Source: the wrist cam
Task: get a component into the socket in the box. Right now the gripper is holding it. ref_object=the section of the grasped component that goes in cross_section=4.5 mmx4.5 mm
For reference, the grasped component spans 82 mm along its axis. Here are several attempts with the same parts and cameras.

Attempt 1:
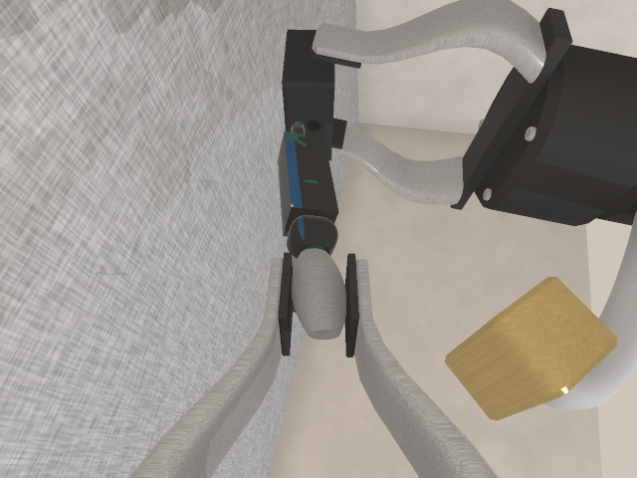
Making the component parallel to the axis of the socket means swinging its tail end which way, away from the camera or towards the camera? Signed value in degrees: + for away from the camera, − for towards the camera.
7

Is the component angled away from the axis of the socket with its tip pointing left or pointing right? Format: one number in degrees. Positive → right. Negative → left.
-7
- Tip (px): (297, 127)
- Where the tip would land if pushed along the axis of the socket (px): (298, 111)
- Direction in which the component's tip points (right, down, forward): [-0.11, -0.75, 0.65]
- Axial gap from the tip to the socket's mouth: 8.5 mm

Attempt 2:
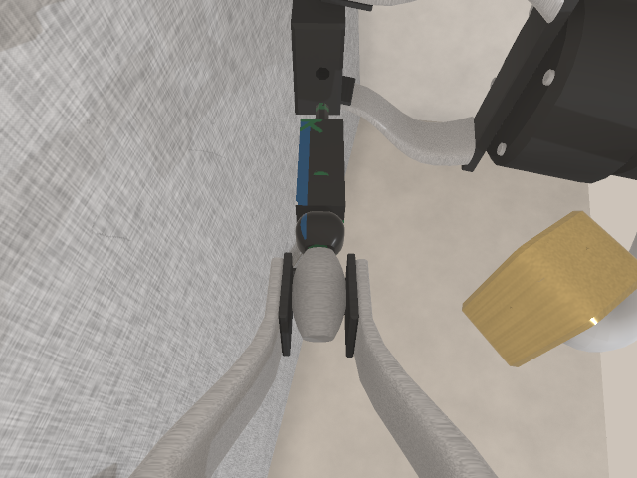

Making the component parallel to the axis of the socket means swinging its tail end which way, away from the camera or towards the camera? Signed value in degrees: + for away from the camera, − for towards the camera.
0

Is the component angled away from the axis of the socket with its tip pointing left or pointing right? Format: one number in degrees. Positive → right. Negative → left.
0
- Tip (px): (322, 107)
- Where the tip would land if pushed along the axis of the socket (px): (322, 73)
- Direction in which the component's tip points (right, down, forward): [0.02, -0.83, 0.56]
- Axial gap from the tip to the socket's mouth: 18.9 mm

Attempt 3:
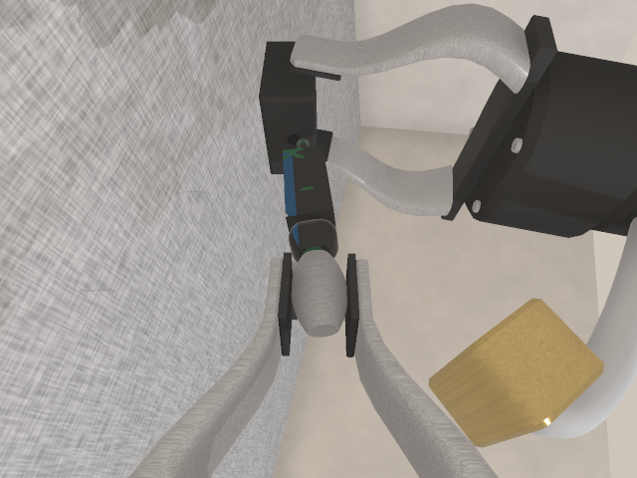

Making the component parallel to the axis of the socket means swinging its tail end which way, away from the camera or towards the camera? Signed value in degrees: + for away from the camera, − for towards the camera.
13

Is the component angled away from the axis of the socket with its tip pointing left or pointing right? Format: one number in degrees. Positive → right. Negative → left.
-5
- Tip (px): (303, 143)
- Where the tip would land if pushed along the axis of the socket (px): (303, 139)
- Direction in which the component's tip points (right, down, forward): [-0.08, -0.68, 0.73]
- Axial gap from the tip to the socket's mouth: 2.1 mm

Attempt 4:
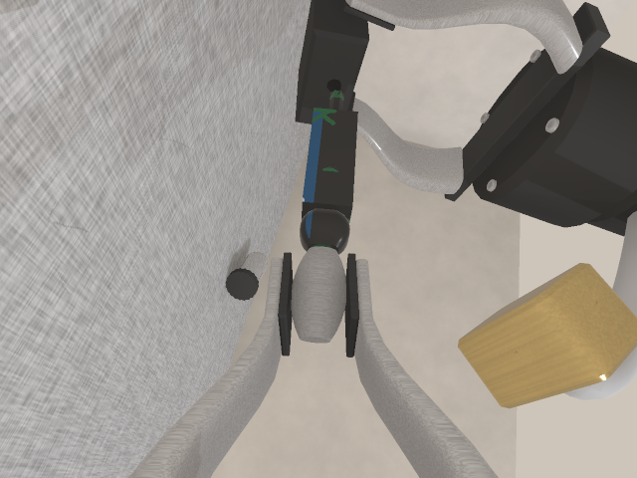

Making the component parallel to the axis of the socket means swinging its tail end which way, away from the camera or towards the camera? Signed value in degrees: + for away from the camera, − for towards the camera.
-4

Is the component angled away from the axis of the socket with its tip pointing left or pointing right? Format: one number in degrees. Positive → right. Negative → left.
4
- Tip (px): (337, 95)
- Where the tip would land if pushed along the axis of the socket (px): (336, 77)
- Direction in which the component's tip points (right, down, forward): [0.09, -0.87, 0.49]
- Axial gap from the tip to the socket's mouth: 9.9 mm

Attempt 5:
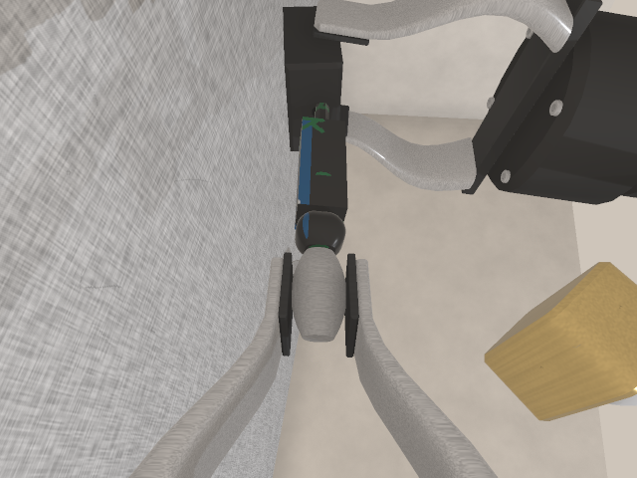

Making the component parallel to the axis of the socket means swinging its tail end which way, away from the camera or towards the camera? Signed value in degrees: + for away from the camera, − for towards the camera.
1

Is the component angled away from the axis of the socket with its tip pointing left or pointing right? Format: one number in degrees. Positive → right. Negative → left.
4
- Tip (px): (322, 107)
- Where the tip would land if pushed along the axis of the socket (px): (322, 107)
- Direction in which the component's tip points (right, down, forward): [0.02, -0.83, 0.56]
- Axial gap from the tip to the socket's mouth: 0.3 mm

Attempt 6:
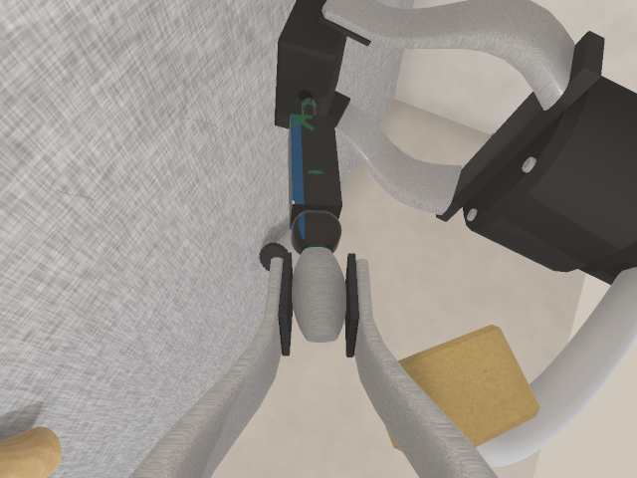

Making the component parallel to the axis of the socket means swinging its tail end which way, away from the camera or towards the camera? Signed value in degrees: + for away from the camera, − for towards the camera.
8

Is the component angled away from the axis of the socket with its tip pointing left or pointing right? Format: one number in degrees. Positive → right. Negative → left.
-15
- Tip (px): (308, 103)
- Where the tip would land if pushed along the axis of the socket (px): (312, 92)
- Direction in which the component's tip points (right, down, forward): [-0.05, -0.84, 0.54]
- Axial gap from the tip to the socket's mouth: 5.1 mm

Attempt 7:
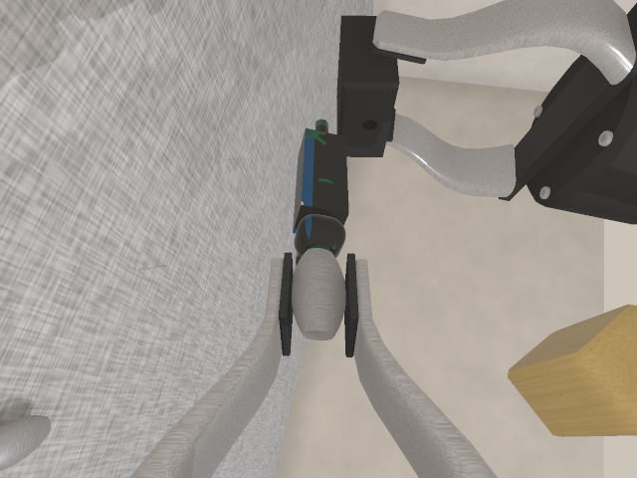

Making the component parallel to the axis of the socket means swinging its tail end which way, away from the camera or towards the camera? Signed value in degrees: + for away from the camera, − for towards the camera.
13

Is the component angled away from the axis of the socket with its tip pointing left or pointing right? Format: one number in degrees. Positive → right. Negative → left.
-1
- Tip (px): (321, 124)
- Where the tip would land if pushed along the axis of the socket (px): (321, 122)
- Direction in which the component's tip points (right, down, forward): [0.01, -0.76, 0.64]
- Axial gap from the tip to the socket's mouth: 0.7 mm

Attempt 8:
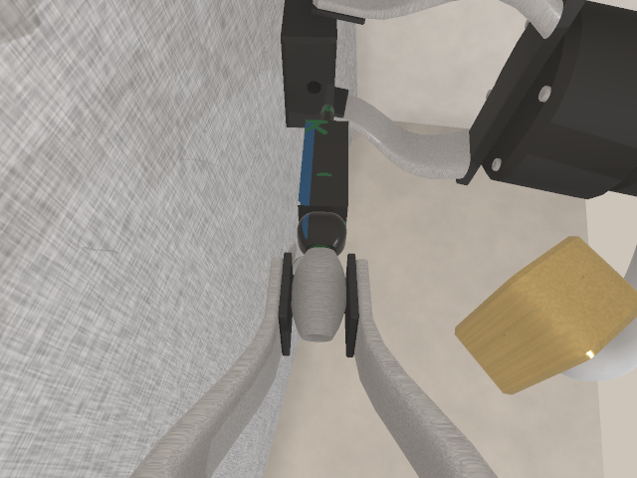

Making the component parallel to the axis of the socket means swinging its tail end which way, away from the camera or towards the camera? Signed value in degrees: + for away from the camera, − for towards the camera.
1

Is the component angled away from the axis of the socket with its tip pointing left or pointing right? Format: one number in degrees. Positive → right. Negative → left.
2
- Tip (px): (327, 109)
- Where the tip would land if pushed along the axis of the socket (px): (328, 88)
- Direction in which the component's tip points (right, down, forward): [0.04, -0.82, 0.57]
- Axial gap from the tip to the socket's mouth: 11.5 mm
